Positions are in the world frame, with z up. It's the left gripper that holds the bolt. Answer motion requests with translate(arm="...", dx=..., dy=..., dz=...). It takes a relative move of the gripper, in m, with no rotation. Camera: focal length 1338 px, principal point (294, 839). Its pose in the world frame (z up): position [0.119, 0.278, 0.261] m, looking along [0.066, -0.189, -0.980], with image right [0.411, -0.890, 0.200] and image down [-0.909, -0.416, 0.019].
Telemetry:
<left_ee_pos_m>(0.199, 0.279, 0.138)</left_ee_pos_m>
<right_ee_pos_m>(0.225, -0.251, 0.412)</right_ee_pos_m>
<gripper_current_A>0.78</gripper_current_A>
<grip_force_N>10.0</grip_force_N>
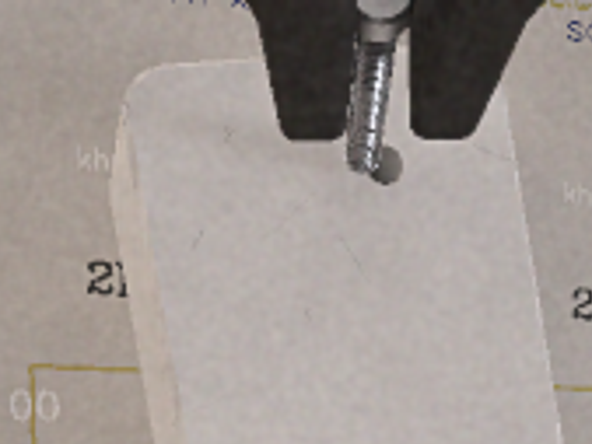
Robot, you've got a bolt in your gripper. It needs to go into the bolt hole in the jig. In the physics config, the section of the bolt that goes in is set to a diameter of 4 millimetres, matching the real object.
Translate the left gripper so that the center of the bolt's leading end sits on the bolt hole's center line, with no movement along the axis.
translate(arm="left", dx=0.002, dy=-0.003, dz=0.000)
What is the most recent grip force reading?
10.0 N
